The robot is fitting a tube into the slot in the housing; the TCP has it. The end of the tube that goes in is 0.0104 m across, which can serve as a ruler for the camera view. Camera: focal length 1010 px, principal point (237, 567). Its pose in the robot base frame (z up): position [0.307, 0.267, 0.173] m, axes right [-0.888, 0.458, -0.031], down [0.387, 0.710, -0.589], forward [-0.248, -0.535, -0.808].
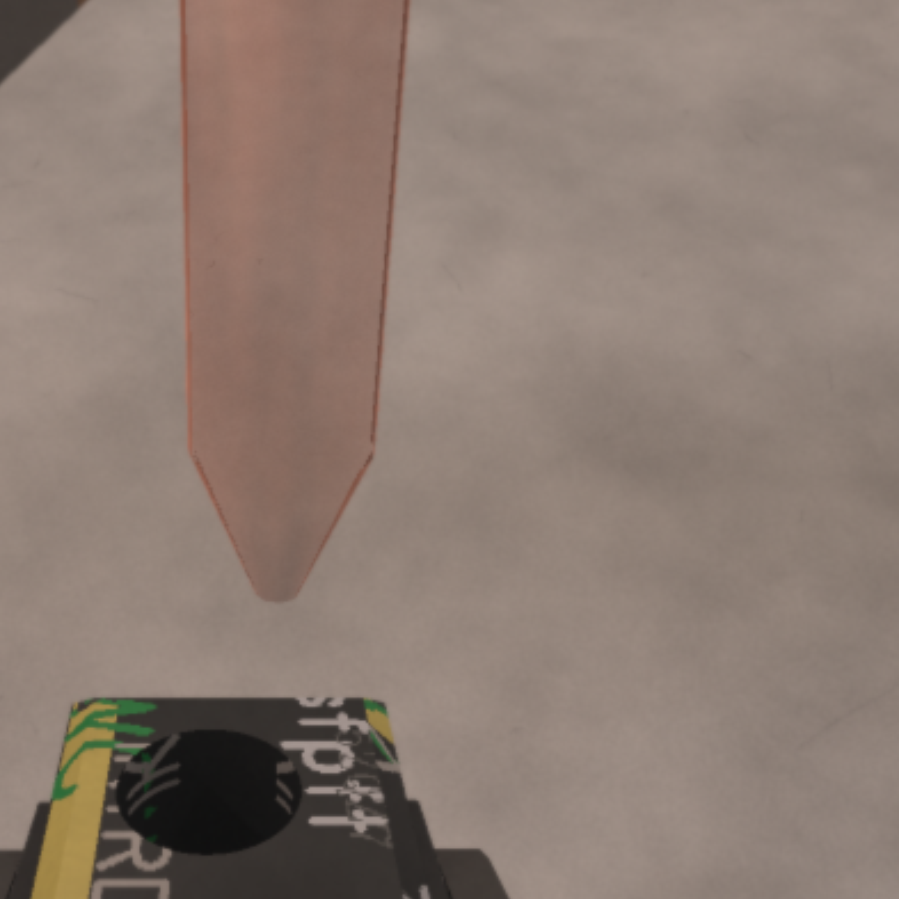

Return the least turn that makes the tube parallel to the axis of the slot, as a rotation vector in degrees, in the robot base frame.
[0, 0, 0]
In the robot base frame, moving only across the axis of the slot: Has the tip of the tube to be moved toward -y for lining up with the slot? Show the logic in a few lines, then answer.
Move to the right ≈ -4.3 mm, along [-0.89, 0.46, -0.03]
Move away from the viewer ≈ 0.0 mm, along [-0.41, -0.81, -0.42]
y: -4.3 × 0.46 + 0.0 × -0.81 = -2.0 mm
Answer: yes
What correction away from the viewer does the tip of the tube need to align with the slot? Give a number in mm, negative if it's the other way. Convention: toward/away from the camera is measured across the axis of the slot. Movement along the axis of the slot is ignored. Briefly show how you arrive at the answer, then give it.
Tip at (276, 591), slot at (208, 787)
Gap along the axis ≈ 15.4 mm
Pushed straight in, it lands at (271, 787)
Its miss has a component of 0.3 px toward the viewer
Scale that way ≈ 9.94 px/mm
Offset = 0.3 / 9.94 = 0.0 mm
Answer: 0.0
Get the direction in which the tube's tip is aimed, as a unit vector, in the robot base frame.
[0.23, 0.36, -0.91]
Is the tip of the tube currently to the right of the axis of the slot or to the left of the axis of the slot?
right
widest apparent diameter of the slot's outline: 186 px
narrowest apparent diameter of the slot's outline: 125 px
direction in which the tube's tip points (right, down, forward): [-0.01, 0.87, 0.48]
